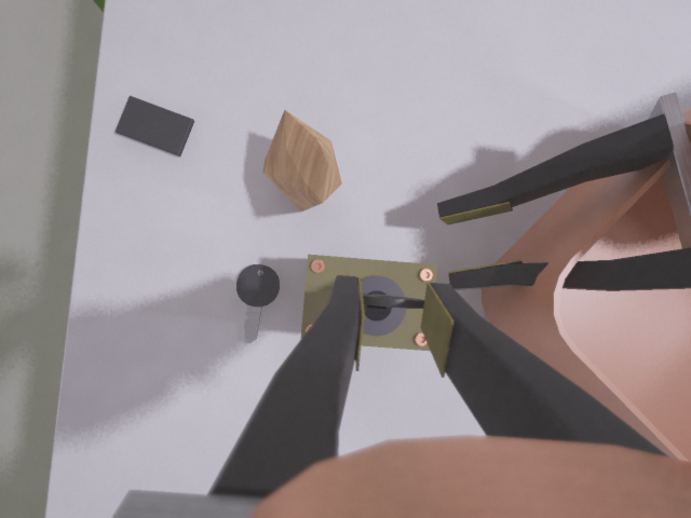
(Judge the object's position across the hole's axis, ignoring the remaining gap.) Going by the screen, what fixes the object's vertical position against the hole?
Bring it lower

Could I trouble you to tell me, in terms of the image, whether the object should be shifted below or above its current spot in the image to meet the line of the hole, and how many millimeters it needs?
Below, 5 mm

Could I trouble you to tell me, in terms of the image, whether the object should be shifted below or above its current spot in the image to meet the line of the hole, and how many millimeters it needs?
Below, 5 mm
